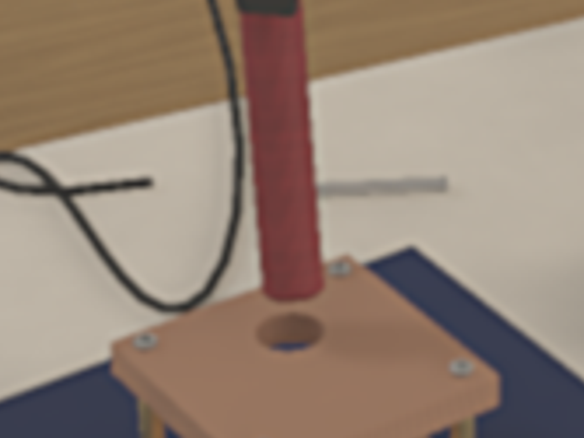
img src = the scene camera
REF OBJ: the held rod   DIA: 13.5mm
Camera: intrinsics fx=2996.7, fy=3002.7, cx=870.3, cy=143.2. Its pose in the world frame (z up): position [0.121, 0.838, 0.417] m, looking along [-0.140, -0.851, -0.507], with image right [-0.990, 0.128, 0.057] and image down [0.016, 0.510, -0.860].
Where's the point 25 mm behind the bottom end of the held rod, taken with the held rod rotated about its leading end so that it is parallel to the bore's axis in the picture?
(289, 197)
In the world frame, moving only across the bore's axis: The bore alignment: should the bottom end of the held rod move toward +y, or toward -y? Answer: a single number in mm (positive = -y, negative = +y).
0
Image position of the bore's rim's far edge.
(289, 312)
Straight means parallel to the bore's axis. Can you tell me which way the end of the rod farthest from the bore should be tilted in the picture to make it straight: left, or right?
Right
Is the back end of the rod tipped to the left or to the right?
left
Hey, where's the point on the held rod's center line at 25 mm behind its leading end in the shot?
(284, 182)
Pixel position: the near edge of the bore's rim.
(291, 351)
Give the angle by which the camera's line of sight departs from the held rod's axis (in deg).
77.4
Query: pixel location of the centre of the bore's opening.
(290, 331)
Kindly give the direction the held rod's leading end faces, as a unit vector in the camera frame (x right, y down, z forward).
[0.04, 0.98, 0.18]
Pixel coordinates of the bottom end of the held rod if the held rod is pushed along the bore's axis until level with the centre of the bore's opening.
(295, 332)
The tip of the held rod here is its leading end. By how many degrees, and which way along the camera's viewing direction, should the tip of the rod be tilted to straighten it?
20.9° away from the camera
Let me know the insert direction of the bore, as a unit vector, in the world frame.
[0.00, 0.00, -1.00]
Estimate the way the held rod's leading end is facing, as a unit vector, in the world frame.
[-0.05, 0.35, -0.93]
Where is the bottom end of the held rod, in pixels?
(293, 297)
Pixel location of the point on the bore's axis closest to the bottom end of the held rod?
(288, 296)
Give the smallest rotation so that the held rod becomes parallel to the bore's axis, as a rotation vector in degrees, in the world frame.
[-21, -3, 0]
